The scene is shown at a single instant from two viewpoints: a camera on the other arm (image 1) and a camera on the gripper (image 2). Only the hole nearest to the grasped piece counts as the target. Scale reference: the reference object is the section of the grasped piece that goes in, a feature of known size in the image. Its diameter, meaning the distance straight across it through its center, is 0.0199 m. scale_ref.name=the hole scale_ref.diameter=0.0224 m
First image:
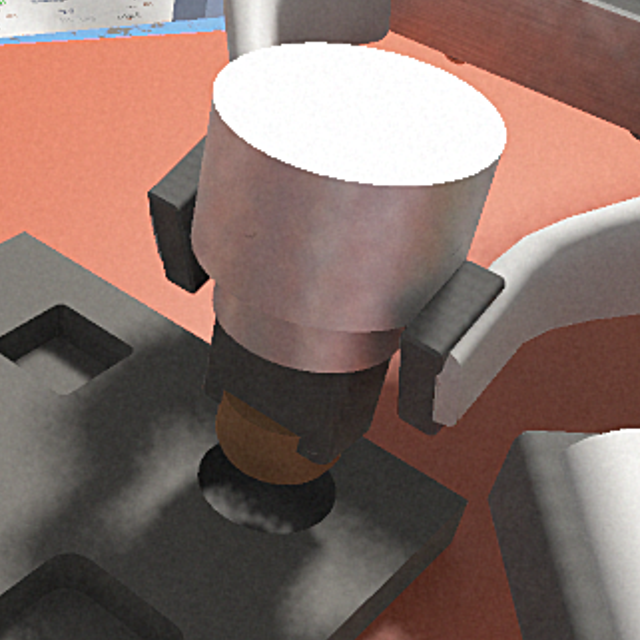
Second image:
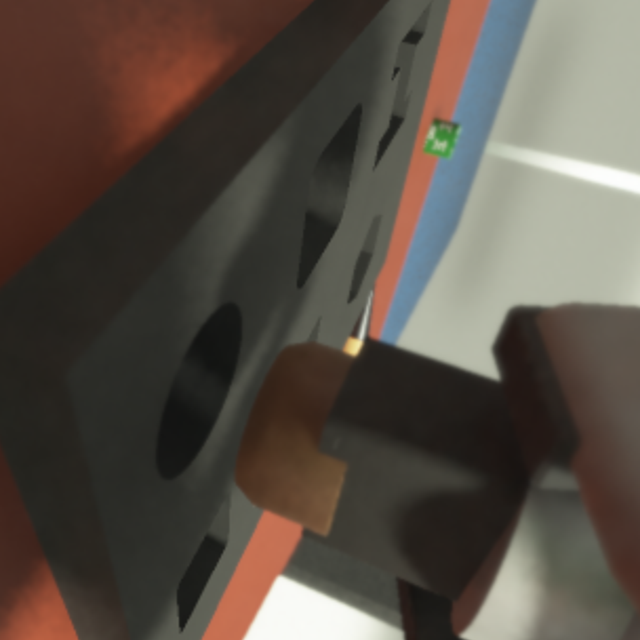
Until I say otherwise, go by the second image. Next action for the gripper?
It's lined up and straight, so guide it straight in.
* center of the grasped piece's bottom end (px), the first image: x=276, y=445
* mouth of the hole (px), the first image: x=266, y=481
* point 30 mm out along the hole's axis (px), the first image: x=302, y=335
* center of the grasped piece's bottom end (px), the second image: x=266, y=415
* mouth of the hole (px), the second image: x=203, y=391
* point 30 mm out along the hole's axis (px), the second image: x=452, y=487
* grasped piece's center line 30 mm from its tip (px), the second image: x=530, y=516
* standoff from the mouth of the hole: 8.2 mm
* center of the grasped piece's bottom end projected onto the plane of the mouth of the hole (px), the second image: x=203, y=391
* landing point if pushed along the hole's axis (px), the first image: x=267, y=482
